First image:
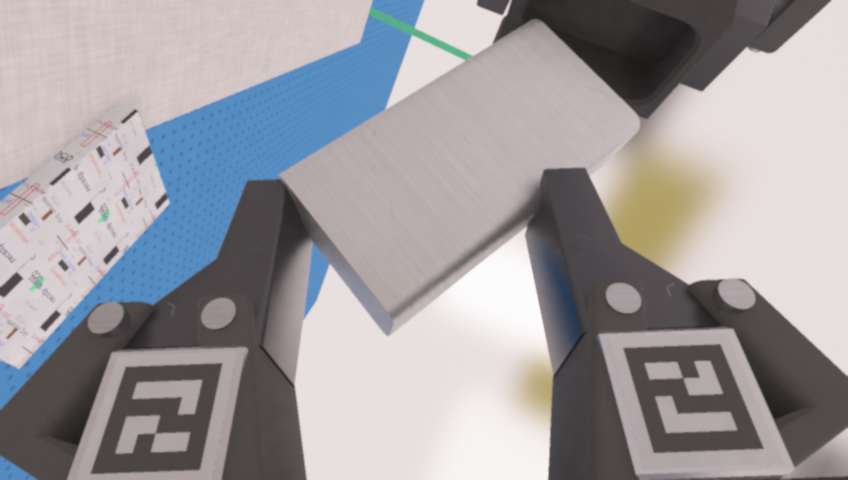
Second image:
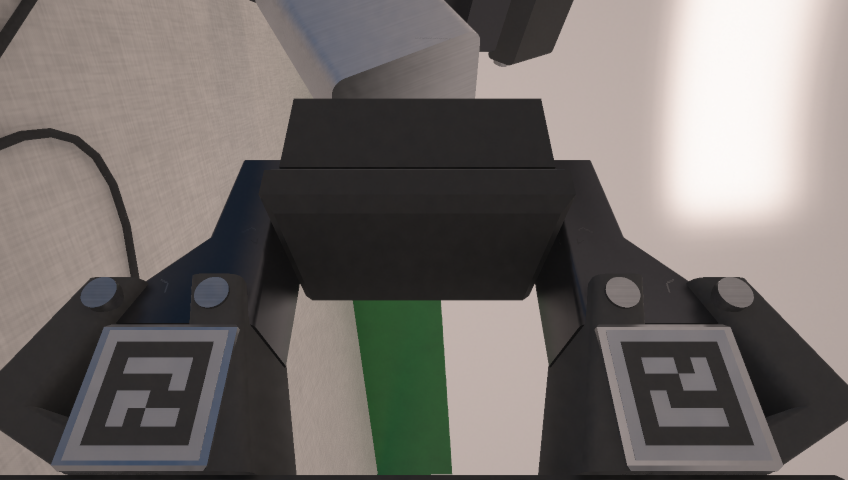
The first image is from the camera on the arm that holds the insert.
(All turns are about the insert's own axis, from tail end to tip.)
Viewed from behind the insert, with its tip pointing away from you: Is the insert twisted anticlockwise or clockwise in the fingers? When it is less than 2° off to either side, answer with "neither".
clockwise

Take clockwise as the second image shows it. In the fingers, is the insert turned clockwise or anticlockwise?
anticlockwise

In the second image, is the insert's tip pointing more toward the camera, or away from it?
toward

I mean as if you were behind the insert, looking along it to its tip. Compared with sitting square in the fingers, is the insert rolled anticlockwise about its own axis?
no

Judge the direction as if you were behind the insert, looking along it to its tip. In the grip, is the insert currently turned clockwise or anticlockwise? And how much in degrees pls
12° clockwise

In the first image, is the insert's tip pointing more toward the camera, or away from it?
away
